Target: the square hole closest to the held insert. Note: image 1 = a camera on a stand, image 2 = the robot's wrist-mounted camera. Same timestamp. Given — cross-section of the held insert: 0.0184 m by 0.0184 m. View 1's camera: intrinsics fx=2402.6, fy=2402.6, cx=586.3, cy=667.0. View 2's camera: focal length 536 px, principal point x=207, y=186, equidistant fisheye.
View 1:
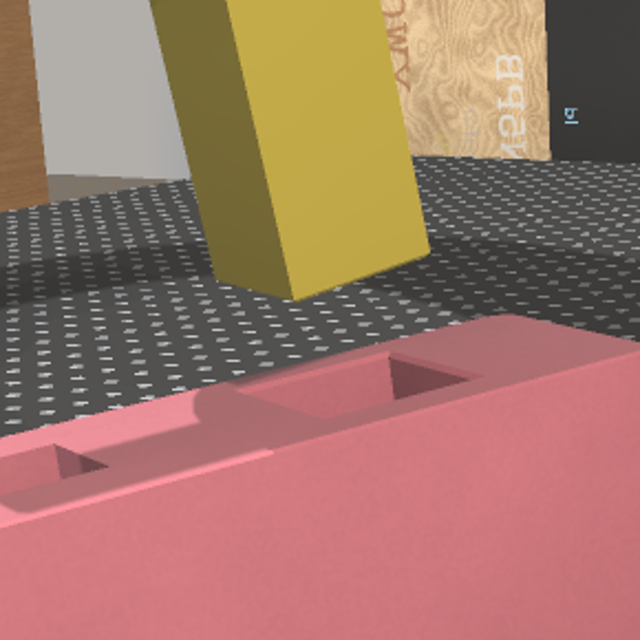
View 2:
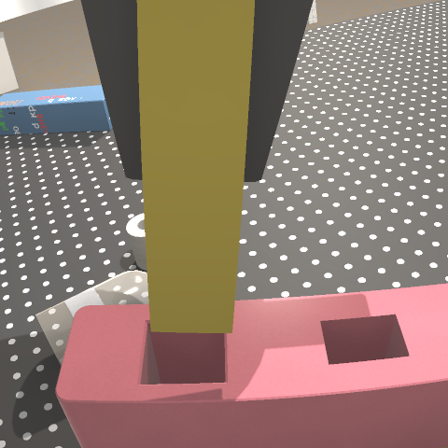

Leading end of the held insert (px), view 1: x=322, y=269
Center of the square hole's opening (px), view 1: x=358, y=383
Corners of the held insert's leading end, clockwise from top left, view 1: x=221, y=282, x=347, y=239, x=426, y=256, x=296, y=302
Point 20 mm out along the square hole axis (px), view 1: x=335, y=216
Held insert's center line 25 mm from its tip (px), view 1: x=275, y=54
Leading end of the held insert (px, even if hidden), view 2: x=192, y=305
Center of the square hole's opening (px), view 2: x=183, y=350
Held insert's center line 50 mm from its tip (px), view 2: x=194, y=111
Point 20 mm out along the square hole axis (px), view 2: x=175, y=294
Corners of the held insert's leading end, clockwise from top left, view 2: x=158, y=280, x=227, y=282, x=230, y=333, x=152, y=331
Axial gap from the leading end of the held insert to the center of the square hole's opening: 14.6 mm
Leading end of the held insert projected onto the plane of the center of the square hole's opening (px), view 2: x=197, y=345
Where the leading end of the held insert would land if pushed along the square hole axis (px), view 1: x=339, y=391
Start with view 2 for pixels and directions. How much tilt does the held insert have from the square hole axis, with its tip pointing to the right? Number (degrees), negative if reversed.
-6
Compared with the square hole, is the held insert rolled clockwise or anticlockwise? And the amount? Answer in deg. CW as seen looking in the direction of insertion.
Anticlockwise, 1°
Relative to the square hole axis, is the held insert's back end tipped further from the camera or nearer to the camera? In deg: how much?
0°
